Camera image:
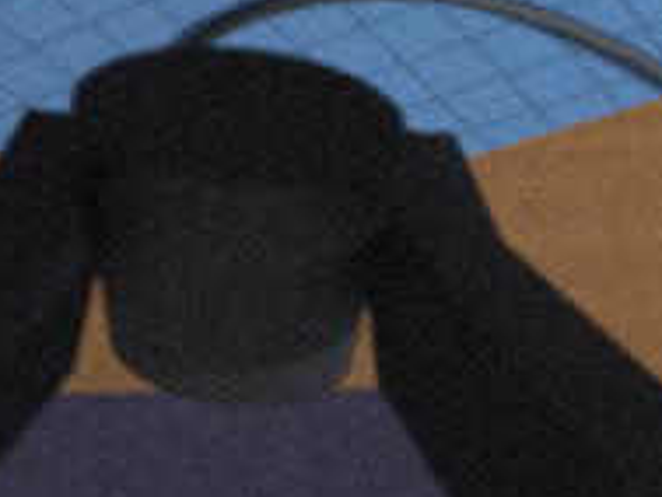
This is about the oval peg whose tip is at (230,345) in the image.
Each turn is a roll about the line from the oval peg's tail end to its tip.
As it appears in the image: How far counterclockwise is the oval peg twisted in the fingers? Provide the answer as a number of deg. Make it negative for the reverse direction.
-3
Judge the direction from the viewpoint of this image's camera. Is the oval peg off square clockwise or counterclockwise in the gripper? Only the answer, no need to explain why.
Clockwise
